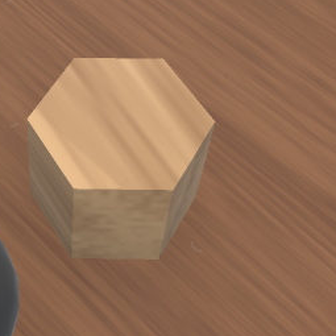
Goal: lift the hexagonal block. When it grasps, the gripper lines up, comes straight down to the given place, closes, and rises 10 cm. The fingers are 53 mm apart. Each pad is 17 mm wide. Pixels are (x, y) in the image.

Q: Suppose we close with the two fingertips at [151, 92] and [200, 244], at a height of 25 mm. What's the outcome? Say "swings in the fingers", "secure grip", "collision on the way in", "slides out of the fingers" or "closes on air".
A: collision on the way in
